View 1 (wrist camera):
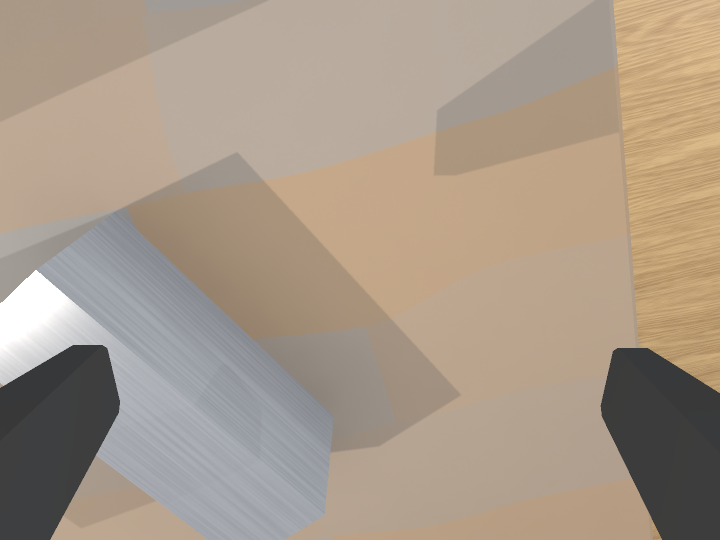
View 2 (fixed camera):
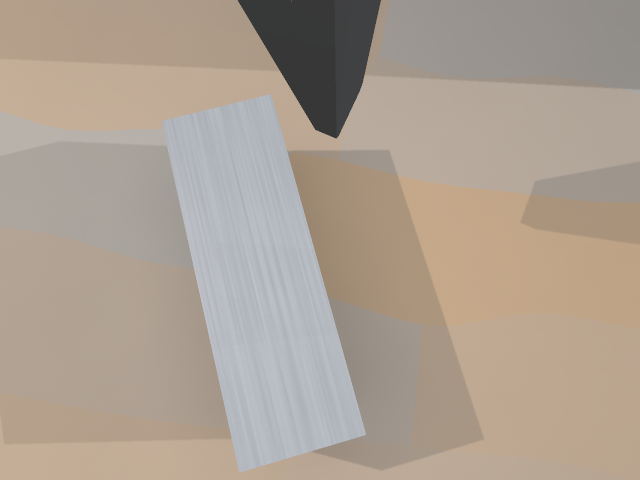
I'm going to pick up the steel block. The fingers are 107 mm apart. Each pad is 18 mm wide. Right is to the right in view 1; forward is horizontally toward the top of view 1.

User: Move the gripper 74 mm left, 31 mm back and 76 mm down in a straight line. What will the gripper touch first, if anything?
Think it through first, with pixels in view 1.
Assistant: Path of the gripper's tip: [358, 377] to [162, 321]
Height above the table: 80 mm to 5 mm
After 46 mm, a finger hits the steel block at [55, 367].
Answer: The steel block
